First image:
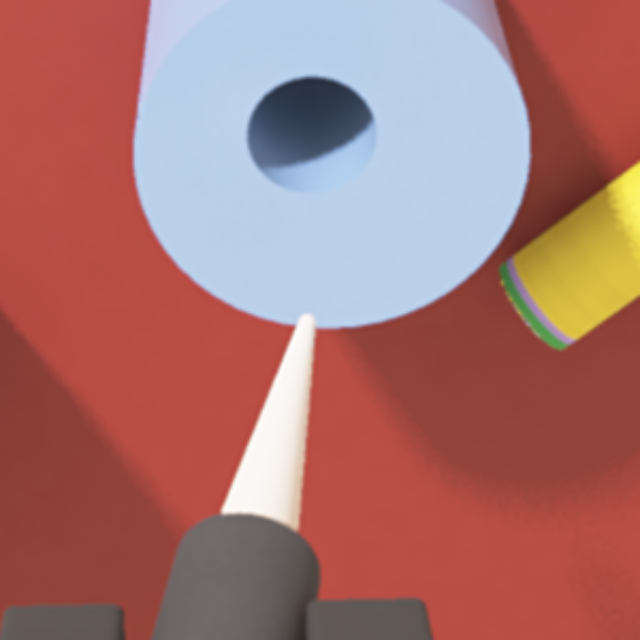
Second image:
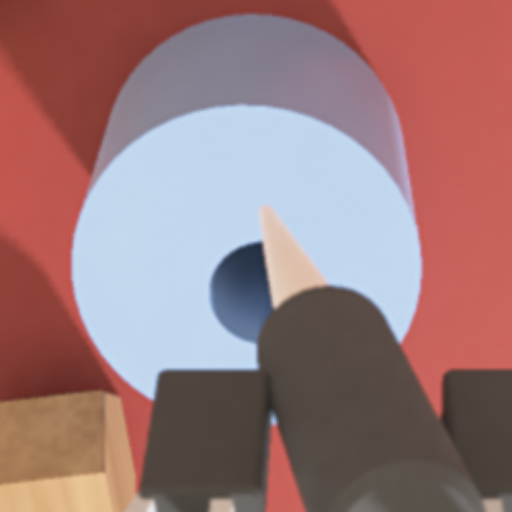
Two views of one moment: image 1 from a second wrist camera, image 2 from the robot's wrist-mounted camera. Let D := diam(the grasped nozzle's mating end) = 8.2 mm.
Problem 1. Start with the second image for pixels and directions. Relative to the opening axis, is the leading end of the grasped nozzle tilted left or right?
Left

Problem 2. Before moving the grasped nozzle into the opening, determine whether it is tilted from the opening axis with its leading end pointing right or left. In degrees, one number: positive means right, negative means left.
-9

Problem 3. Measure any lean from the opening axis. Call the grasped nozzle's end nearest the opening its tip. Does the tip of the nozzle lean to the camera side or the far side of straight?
It leans to the far side, by 3°.

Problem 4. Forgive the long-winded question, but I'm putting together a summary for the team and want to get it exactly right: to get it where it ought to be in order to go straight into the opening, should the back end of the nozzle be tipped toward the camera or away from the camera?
Away

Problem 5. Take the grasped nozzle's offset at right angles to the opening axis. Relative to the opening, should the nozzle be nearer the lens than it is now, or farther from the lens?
Farther

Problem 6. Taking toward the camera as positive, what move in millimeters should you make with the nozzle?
-16.2 mm

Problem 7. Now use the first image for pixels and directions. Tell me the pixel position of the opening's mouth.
(311, 135)

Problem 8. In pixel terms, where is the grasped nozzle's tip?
(307, 321)

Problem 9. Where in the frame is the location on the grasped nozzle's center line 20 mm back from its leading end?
(281, 431)

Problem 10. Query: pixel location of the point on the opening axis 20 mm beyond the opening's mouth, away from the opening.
(317, 222)

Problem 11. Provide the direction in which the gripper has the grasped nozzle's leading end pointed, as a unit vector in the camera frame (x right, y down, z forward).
[0.16, -0.52, 0.84]

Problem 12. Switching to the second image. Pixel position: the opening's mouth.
(265, 293)

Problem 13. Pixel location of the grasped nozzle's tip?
(265, 210)

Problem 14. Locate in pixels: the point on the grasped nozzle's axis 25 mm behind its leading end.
(298, 288)

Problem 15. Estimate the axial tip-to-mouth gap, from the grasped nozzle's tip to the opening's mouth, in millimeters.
12.8

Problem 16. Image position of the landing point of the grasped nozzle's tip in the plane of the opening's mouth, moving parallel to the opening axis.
(267, 173)

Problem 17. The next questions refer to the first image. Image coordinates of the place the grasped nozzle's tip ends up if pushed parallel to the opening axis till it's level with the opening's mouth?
(305, 262)
